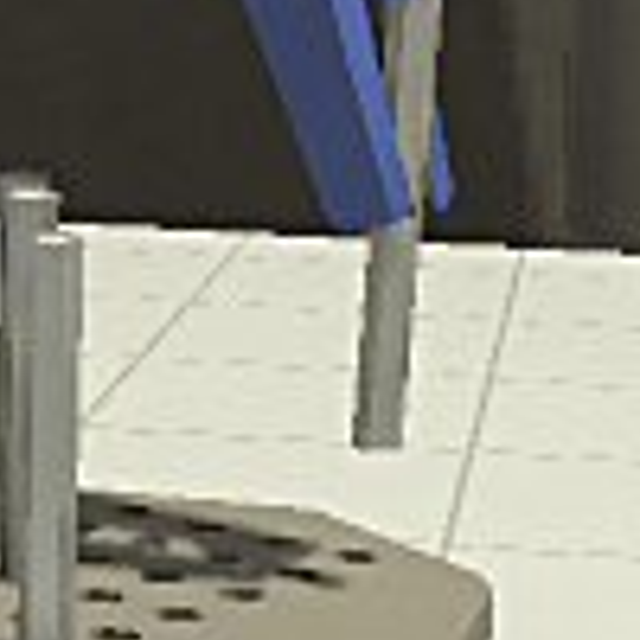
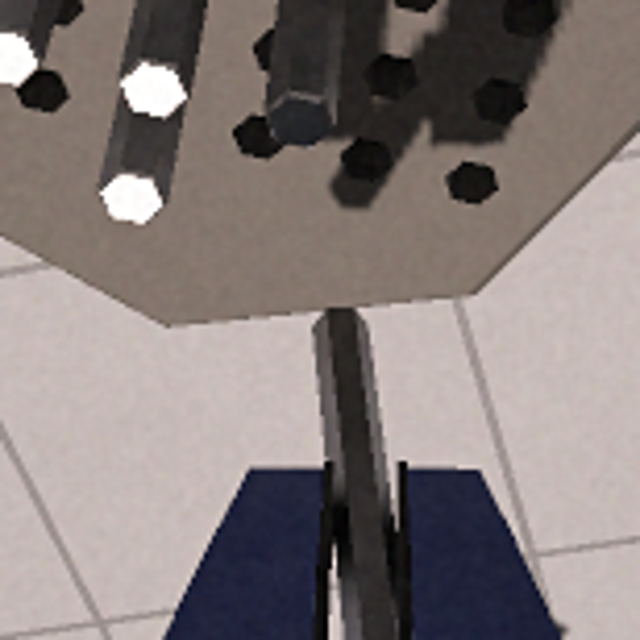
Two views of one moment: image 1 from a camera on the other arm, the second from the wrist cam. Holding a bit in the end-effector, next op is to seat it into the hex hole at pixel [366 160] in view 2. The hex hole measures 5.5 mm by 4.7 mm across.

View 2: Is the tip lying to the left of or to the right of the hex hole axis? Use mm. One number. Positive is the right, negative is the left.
-2
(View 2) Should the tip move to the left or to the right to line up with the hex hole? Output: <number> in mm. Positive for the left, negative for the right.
-2
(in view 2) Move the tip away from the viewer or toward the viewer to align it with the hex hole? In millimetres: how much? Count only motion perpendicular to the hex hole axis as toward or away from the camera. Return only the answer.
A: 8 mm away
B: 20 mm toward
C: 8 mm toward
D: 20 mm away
C
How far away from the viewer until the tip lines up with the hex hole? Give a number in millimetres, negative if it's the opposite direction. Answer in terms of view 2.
-8
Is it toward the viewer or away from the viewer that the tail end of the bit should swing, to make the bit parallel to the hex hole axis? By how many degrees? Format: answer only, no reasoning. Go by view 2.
1° away
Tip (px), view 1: x=376, y=450
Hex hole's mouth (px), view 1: x=298, y=574
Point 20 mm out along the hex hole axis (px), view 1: x=307, y=383
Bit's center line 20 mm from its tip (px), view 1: x=393, y=250
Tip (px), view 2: x=339, y=324
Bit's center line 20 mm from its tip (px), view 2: x=357, y=472
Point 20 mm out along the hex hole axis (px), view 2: x=359, y=291
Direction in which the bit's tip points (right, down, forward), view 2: [-0.10, -0.65, 0.76]
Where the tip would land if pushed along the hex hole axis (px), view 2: x=346, y=230
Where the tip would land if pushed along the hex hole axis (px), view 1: x=369, y=589
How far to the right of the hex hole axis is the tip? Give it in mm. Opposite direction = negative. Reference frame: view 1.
+7
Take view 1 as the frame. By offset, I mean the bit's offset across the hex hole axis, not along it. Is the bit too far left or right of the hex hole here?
right
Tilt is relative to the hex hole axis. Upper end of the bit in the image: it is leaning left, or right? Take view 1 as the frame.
right
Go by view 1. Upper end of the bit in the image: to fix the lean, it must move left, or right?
left
